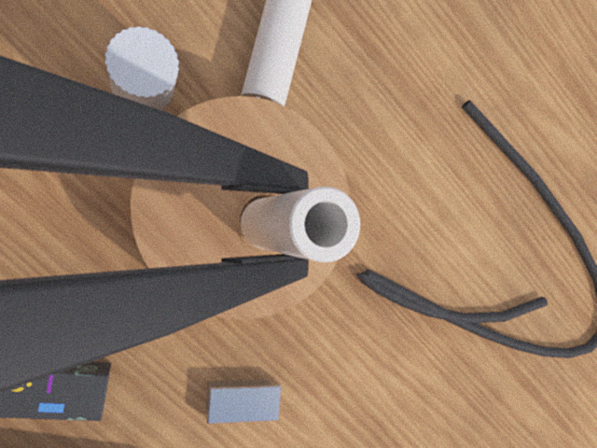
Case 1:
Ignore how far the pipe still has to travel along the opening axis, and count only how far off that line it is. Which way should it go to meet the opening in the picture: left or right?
Right
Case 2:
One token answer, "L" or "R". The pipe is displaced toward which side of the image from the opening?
L
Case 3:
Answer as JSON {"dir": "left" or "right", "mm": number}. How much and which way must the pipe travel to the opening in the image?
{"dir": "right", "mm": 1.7}
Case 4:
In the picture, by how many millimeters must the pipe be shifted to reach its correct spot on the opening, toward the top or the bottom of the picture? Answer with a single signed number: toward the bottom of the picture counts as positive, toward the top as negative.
-0.9 mm
